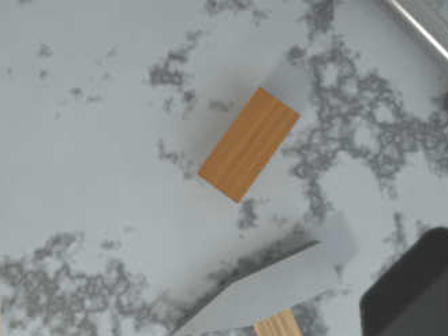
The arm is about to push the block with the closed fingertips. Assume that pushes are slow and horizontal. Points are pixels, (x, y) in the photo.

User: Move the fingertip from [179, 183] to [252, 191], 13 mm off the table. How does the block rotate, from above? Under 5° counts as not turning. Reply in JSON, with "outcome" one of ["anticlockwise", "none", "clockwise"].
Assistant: {"outcome": "anticlockwise"}
